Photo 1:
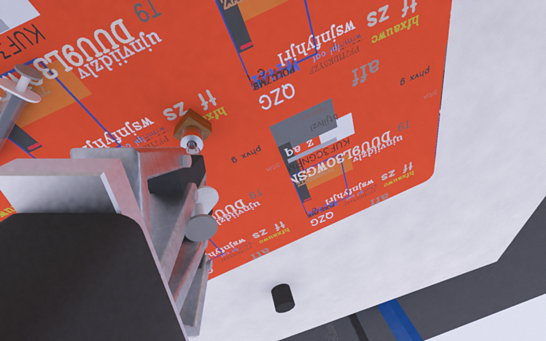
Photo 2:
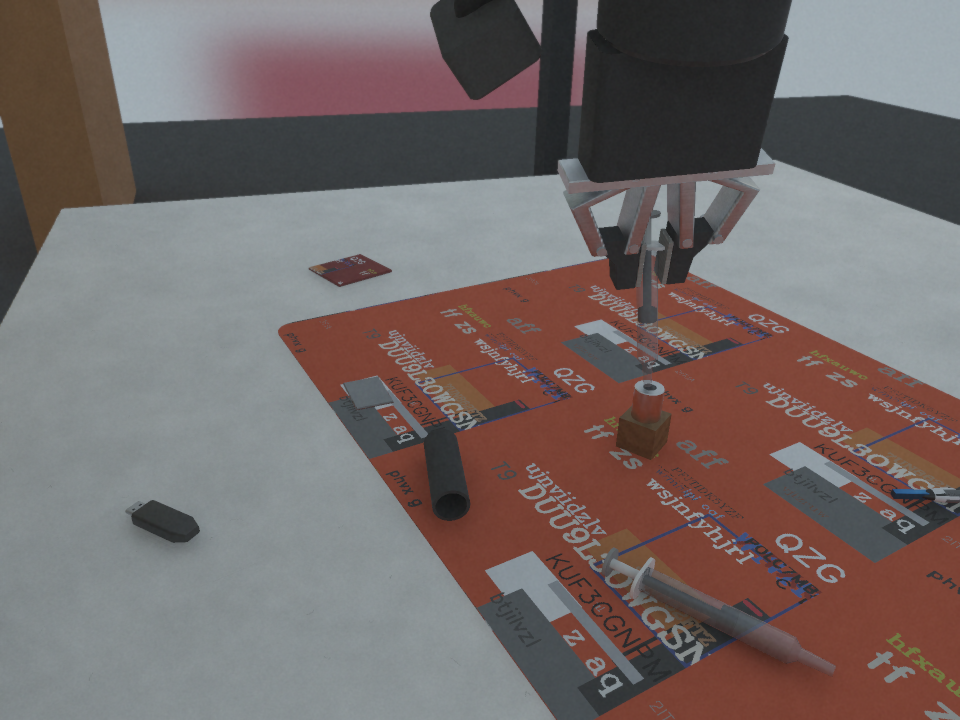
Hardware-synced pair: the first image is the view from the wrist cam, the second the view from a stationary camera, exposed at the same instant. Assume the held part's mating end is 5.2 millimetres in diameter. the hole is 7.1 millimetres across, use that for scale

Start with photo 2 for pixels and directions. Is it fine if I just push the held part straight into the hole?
No. Tilt the held part's back end 7° right and 3° towards the camera, pivoting on its tip. Shift the held part 1.3 mm right. Then push it straight in.

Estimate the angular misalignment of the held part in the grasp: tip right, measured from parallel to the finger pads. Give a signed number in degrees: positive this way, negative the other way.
+1
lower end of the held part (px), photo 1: (191,144)
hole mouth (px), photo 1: (191,145)
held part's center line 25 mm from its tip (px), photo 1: (193,158)
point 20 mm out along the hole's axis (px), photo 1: (190,159)
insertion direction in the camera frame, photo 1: [-0.24, -0.56, 0.79]
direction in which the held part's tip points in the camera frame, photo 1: [-0.33, -0.46, 0.82]
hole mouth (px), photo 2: (649,387)
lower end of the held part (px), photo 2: (647,385)
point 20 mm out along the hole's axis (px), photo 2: (654,353)
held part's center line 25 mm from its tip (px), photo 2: (647,341)
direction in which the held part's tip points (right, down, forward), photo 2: [0.09, 0.92, 0.39]
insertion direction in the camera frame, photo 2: [-0.02, 0.89, 0.46]
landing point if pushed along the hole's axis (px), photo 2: (647,387)
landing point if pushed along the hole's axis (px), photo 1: (191,143)
